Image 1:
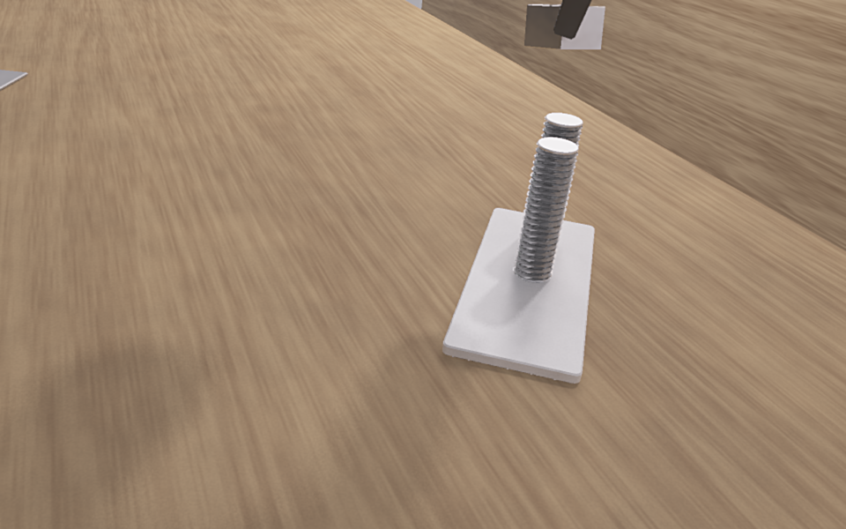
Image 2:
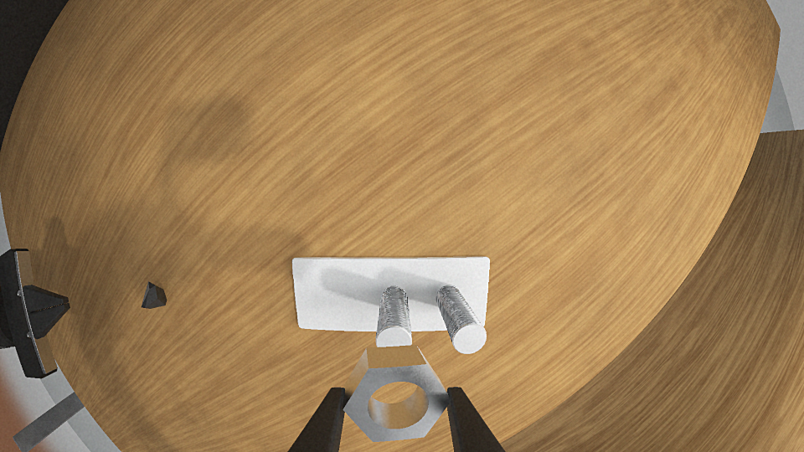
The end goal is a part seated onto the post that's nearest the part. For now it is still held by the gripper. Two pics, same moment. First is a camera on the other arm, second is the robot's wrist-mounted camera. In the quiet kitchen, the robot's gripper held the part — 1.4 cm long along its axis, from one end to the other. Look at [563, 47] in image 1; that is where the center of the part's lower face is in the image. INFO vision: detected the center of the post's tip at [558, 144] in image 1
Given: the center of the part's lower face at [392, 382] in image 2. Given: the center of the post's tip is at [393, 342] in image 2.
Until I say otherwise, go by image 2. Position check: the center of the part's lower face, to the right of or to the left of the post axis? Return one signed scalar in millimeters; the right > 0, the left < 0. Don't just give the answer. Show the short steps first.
Leading end at [392, 382], post at [393, 342]
Gap along the axis ≈ 35.0 mm
Pushed straight on, it lands at [393, 332]
Its miss has a component of 0.9 px to the left
Scale that way ≈ 2.39 px/mm
Offset = 0.9 / 2.39 = 0.4 mm
Answer: -0.4
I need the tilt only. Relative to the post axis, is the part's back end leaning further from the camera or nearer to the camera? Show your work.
Leading end at [392, 382]
10 mm back along its center line: [396, 399]
If it were straight, that would be at [391, 402]
The difference has a component of 2.9 px nearer to the camera
At about 2.56 px/mm, that's 2.9 / 2.56 = 1.1 mm
Its back end leans asin(1.1 / 10) = 6° that way, so its leading end points further from the camera
Answer: Nearer
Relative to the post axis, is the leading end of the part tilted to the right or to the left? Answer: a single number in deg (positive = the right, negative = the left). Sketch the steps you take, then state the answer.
Leading end at [392, 382]
10 mm back along its center line: [396, 399]
If it were straight, that would be at [391, 402]
The difference has a component of 4.8 px to the right
At about 3.6 px/mm, that's 4.8 / 3.6 = 1.3 mm
Its back end leans asin(1.3 / 10) = 7° that way, so its leading end points to the left
Answer: -7
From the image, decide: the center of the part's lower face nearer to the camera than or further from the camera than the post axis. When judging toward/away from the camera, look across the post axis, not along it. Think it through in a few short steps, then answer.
Image 2: leading end at [392, 382], post at [393, 342]
Image 1: leading end at [563, 47], post at [558, 144]
Let g be the gap along the axis, d the offset away from image 2's camera, and s the offset to the right in image 2
s ≈ -0.4 mm
In image 2 it looks 12.8 mm out along the axis: 0.49 g + 0.87 d = 12.8
In image 1 it looks 33.1 mm out along the axis: 0.95 g - 0.01 d + 0.32 s = 33.1
Solving: g = 34.9 mm, d = -5.0 mm
Answer: Nearer
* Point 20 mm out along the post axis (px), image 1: [568, 91]
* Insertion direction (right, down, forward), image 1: [-0.10, 0.87, 0.48]
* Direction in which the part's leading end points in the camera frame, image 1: [-0.03, 0.94, 0.34]
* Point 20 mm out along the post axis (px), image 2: [393, 368]
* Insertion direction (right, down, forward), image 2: [0.00, -0.11, 0.99]
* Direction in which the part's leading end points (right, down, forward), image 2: [-0.14, 0.00, 0.99]
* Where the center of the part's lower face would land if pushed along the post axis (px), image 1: [544, 142]
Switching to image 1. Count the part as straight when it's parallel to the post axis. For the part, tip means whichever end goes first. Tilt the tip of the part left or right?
Left
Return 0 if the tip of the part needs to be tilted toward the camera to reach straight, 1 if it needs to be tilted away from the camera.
1
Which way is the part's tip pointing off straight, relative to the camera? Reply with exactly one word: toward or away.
toward
